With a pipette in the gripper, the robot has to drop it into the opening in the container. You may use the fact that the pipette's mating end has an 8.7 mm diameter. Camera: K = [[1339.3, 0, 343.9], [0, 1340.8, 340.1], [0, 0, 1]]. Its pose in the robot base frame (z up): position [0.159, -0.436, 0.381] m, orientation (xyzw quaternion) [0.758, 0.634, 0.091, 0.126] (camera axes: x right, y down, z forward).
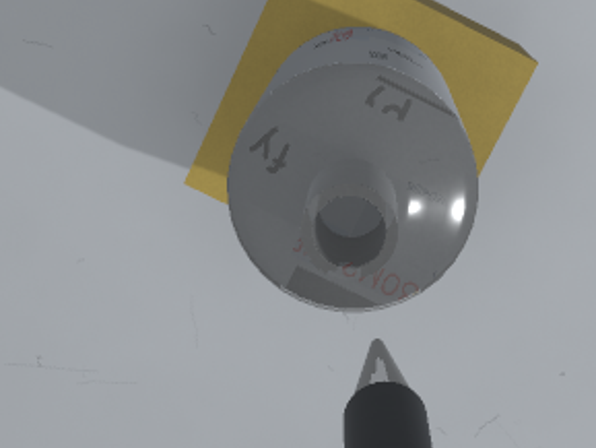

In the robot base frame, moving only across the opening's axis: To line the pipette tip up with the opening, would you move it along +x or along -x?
-x
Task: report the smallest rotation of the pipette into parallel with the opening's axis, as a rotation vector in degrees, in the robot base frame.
[1, -5, 0]
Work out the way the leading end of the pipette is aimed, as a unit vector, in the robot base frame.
[-0.09, -0.02, -1.00]
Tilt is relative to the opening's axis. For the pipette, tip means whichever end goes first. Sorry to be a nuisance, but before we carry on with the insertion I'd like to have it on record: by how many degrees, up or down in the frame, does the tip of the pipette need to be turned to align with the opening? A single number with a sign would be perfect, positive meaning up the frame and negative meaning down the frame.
-4.8°
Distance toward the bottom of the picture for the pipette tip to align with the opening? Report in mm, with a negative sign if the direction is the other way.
-4.9
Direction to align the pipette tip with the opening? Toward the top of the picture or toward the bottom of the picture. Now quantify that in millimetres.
up, 4.9 mm
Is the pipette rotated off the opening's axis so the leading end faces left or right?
left
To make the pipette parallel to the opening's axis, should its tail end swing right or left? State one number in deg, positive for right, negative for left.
-2.3
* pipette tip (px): (377, 344)
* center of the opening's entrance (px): (349, 232)
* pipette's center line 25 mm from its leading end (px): (386, 428)
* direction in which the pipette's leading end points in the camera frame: [-0.02, -0.39, 0.92]
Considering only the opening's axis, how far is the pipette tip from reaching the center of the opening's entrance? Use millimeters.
Unclear when looking along the axis: about 29 to 52 mm. A look from the side would help.
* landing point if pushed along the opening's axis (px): (376, 261)
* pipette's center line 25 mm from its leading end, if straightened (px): (377, 411)
